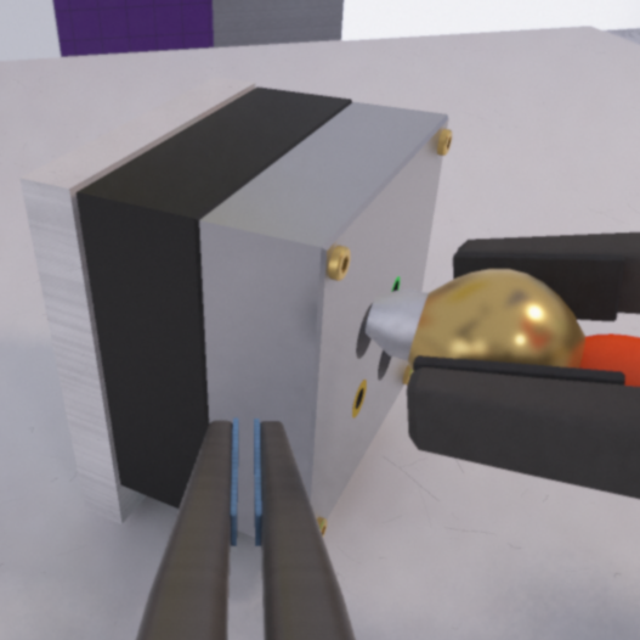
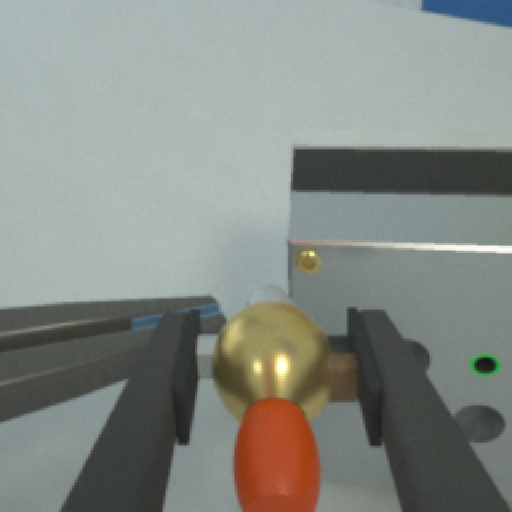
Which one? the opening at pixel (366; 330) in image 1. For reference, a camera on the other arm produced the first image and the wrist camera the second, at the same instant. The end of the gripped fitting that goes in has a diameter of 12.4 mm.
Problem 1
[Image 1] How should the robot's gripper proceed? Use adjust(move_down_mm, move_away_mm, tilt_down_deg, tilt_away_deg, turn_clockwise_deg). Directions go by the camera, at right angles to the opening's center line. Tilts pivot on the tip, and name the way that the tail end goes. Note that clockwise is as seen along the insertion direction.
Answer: adjust(3.5, 44.2, -1, -8, 0)
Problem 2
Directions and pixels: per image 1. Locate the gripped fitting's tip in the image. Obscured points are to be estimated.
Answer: (371, 314)
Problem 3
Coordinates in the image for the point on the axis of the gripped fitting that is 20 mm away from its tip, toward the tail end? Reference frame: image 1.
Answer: (484, 345)
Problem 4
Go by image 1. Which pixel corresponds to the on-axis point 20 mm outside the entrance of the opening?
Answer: (449, 352)
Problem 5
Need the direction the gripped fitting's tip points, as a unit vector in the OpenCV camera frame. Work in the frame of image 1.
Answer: [-0.92, -0.29, 0.28]
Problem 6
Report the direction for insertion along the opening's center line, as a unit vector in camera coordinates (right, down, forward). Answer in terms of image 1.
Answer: [-0.87, -0.27, 0.41]
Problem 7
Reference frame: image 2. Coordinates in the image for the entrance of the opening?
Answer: (403, 359)
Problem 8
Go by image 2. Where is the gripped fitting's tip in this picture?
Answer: (270, 295)
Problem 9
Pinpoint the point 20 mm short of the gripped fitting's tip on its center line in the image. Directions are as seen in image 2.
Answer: (272, 360)
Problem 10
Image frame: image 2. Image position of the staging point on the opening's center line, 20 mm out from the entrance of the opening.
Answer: (414, 421)
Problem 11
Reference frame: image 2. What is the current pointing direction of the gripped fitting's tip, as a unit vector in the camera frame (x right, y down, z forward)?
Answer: [0.06, -0.43, 0.90]
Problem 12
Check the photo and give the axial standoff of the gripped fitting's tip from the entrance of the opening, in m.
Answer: 0.0110
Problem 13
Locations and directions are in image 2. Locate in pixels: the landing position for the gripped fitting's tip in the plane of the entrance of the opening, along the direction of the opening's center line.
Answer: (273, 268)
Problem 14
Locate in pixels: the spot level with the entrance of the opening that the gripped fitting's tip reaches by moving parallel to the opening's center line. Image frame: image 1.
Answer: (314, 299)
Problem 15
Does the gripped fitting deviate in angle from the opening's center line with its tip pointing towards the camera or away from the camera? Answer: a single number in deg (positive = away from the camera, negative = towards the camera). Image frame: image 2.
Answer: -6
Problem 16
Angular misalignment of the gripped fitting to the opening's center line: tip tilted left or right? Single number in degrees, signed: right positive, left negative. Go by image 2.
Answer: -5
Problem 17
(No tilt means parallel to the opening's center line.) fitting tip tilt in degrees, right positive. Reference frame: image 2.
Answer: -5
